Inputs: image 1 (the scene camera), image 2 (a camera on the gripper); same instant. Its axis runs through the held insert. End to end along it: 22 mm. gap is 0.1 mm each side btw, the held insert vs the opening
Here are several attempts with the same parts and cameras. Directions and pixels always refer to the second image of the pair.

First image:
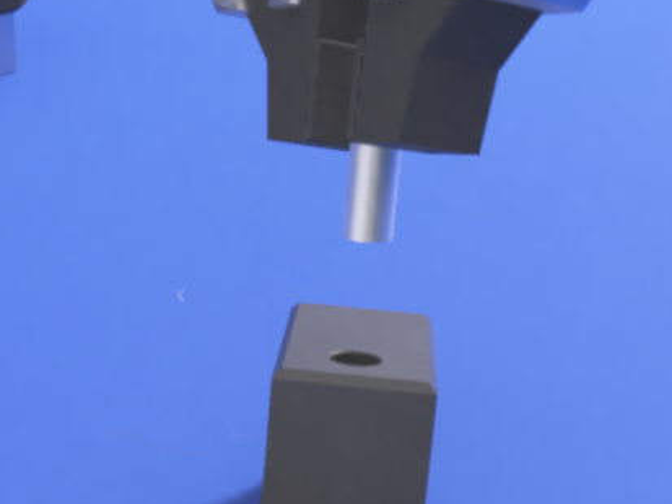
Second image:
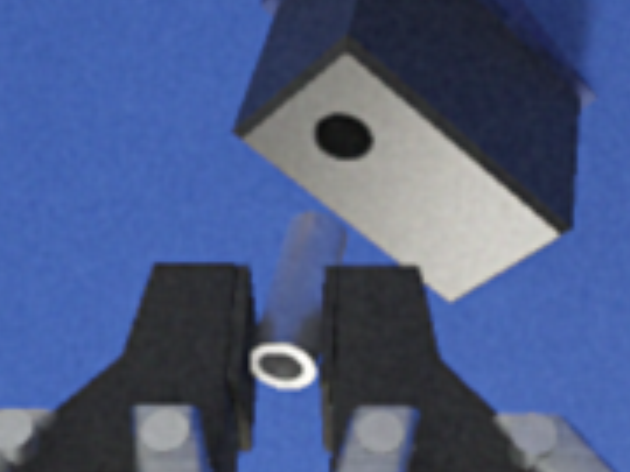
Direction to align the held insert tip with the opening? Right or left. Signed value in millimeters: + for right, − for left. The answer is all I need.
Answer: 0.0
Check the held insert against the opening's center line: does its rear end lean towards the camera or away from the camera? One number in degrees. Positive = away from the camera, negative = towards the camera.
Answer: 0
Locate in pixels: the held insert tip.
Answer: (317, 234)
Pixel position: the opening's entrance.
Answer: (343, 137)
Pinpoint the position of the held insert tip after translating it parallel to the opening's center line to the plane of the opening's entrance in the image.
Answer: (343, 137)
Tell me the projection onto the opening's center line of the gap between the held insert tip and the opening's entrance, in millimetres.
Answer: 19.0

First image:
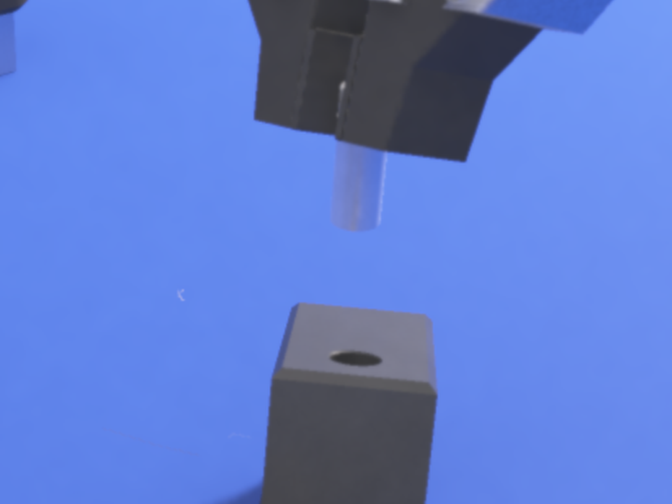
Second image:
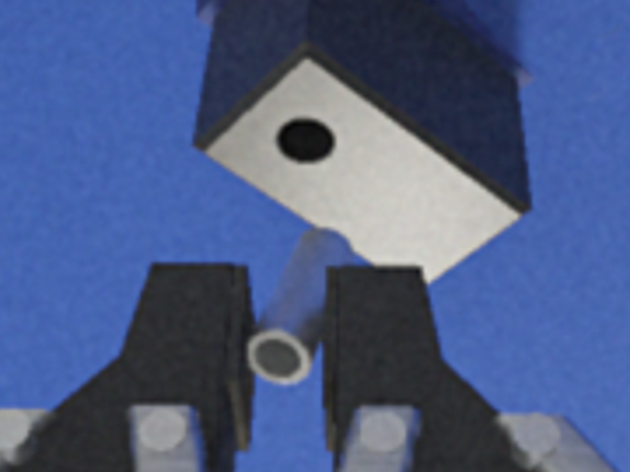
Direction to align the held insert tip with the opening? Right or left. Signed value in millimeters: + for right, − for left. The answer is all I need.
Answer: -3.5
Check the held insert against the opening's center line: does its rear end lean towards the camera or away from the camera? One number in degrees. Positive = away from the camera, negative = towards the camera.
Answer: -10
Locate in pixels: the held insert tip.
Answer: (325, 252)
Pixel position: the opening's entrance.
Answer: (305, 141)
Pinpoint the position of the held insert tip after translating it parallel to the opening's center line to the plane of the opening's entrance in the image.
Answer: (331, 144)
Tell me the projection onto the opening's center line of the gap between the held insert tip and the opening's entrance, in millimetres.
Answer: 21.0

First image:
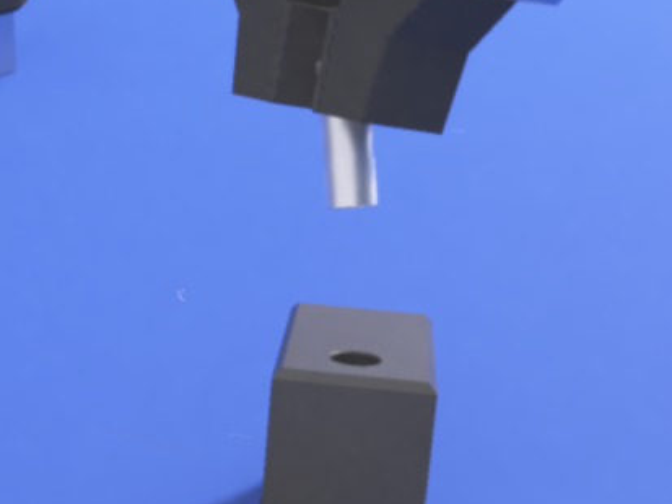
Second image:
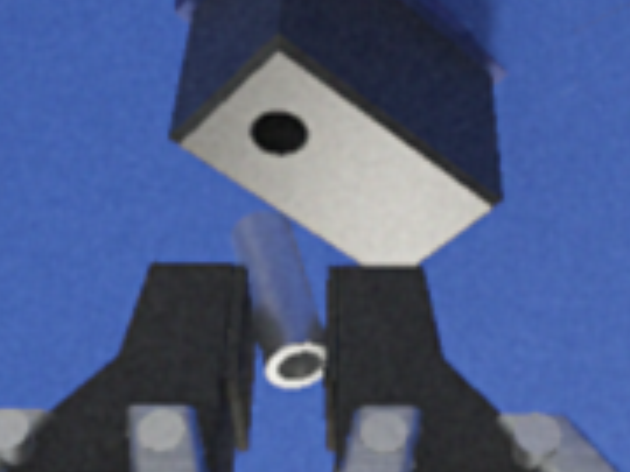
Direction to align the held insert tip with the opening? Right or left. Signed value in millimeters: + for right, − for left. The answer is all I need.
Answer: 1.0
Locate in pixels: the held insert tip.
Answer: (261, 233)
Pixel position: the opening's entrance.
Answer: (279, 133)
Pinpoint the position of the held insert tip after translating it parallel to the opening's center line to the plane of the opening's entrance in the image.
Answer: (274, 111)
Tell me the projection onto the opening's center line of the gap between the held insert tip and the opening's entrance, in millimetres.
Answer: 24.0
